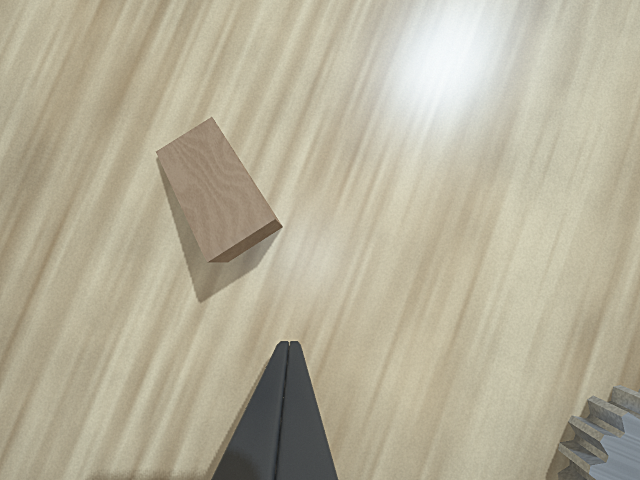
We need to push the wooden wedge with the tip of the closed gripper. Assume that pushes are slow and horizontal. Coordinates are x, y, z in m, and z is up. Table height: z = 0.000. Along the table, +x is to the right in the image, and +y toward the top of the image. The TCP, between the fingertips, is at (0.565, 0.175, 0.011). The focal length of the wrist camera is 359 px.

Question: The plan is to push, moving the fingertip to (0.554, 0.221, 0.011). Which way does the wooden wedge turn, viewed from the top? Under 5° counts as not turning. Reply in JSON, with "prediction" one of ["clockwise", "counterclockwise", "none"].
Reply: {"prediction": "counterclockwise"}
